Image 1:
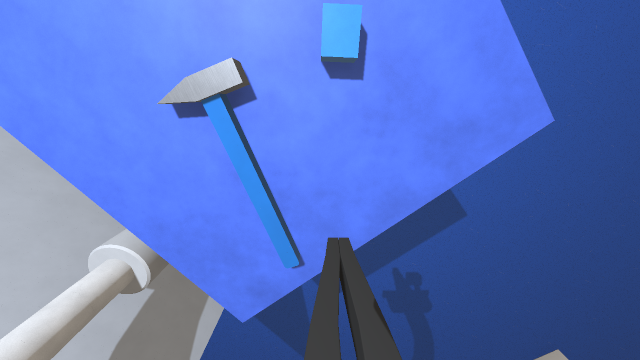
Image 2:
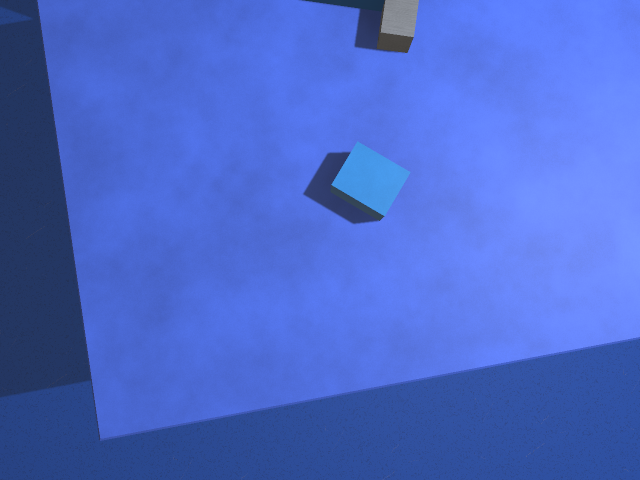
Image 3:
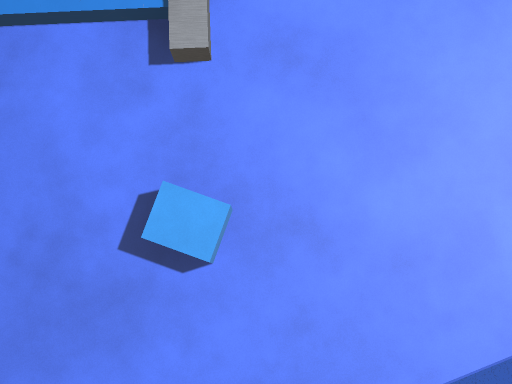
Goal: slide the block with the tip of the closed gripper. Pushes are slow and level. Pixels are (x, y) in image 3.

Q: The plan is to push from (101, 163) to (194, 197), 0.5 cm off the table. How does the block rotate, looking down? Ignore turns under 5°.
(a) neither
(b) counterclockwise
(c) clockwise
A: c
